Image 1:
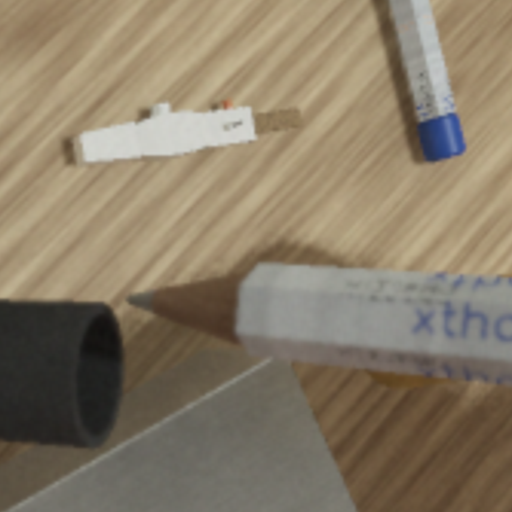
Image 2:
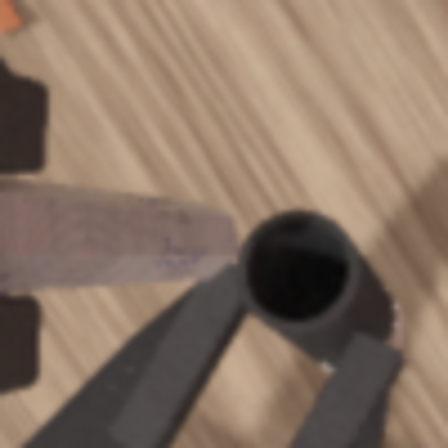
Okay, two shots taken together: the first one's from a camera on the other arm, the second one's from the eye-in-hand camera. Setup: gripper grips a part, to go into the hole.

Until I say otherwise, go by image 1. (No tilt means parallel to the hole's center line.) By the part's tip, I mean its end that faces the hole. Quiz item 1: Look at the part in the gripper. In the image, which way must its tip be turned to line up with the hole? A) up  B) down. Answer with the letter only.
B
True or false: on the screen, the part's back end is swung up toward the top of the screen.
False
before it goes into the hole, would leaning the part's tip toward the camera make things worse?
no
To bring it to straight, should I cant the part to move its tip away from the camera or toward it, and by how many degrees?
Tip toward the camera, 10°
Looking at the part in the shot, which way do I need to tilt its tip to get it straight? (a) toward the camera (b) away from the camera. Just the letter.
a
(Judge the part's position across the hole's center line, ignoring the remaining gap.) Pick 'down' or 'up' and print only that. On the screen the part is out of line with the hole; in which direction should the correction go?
down
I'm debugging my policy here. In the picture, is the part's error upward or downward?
Upward
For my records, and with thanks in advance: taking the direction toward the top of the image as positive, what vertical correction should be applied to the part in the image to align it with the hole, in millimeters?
-9.3 mm
